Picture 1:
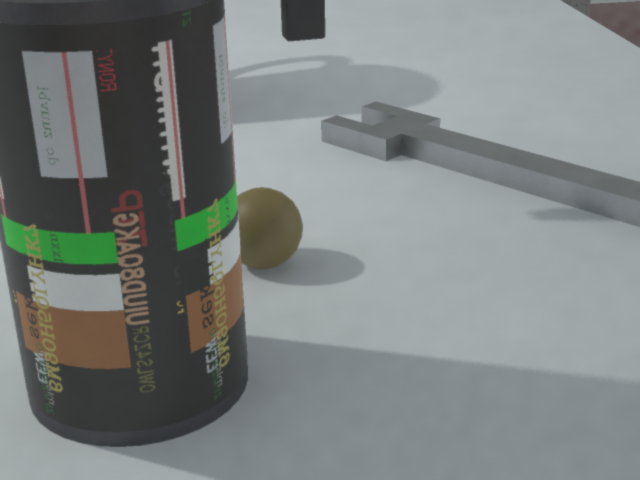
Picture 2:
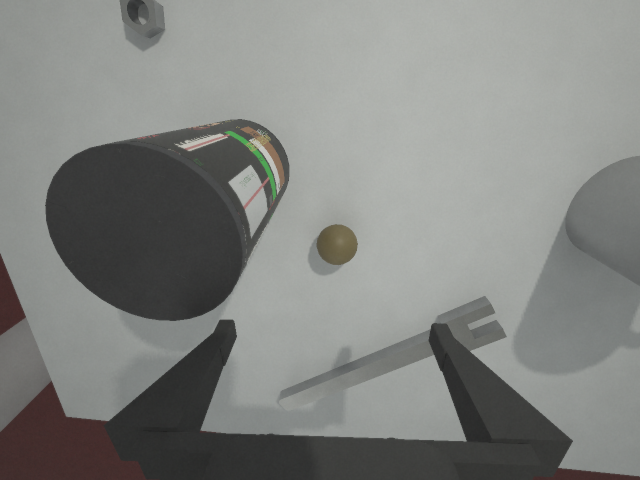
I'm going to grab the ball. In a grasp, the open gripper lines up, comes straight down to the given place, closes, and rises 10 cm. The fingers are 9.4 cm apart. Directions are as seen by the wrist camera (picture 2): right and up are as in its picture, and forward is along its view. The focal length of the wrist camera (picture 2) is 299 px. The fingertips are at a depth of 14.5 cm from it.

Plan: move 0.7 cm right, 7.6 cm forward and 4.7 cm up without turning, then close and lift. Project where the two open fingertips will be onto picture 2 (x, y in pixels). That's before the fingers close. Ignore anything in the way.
[273, 235] and [400, 235]

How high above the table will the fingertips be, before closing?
0.9 cm

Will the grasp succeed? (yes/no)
yes

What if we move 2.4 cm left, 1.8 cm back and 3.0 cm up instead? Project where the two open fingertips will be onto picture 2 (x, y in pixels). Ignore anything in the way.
[169, 271] and [388, 274]

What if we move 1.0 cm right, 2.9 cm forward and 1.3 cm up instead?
[267, 291] and [429, 293]

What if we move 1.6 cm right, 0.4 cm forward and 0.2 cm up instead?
[269, 321] and [457, 324]

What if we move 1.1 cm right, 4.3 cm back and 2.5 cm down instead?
[234, 434] and [510, 444]

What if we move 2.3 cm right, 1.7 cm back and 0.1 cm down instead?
[277, 341] and [498, 346]

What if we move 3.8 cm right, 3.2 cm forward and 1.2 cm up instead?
[313, 292] and [473, 294]

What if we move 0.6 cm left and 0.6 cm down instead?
[224, 341] and [418, 345]

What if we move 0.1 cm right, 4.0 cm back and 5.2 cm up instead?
[206, 215] and [474, 216]
